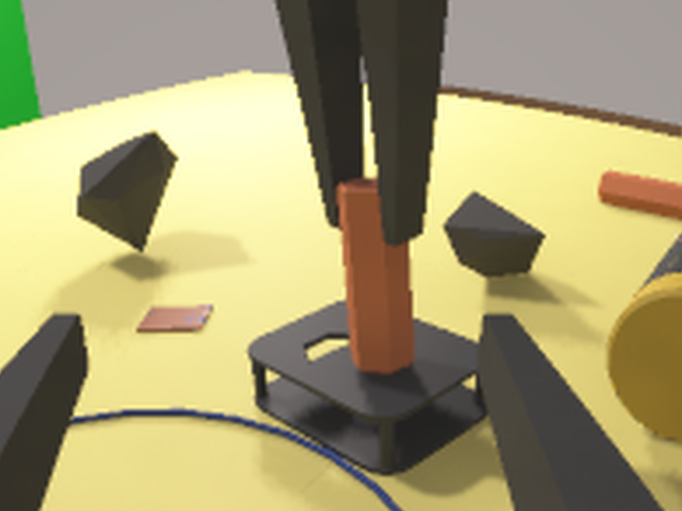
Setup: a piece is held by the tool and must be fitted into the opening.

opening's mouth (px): [337, 348]
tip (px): [383, 362]
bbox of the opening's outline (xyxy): [305, 333, 369, 363]
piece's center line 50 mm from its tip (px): [373, 220]
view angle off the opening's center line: 62°
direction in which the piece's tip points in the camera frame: [0.09, 0.91, 0.41]
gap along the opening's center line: 2.2 mm
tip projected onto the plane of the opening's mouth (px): [383, 368]
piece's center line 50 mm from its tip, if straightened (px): [375, 223]
